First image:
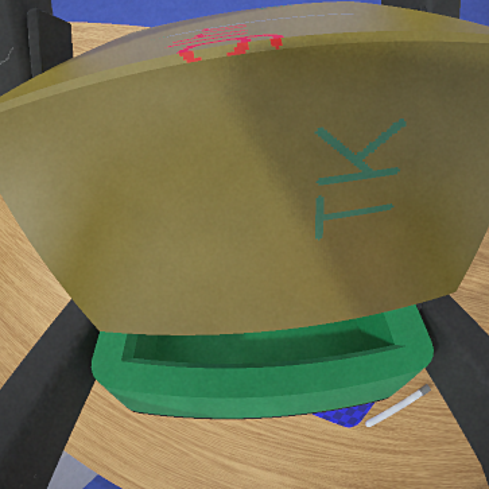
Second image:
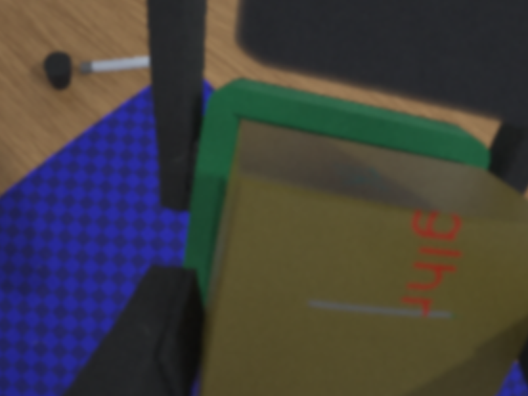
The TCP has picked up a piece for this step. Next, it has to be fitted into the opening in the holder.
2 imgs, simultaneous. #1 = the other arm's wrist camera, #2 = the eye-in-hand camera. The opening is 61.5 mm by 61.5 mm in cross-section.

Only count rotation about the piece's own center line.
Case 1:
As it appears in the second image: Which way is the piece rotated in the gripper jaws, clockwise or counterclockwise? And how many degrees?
Clockwise, 14.2 deg
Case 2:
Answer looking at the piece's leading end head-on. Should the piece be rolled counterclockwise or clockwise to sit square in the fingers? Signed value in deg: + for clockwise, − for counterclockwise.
14.2
